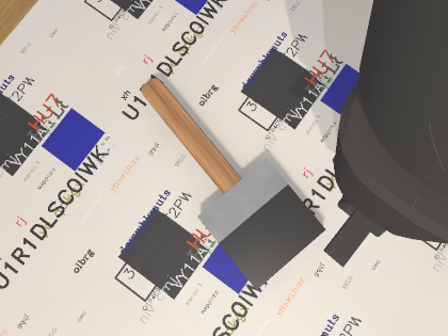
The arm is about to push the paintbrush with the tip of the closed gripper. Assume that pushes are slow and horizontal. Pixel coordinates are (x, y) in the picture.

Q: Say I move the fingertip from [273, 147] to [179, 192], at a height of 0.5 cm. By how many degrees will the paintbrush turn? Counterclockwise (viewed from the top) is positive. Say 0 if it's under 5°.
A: 47
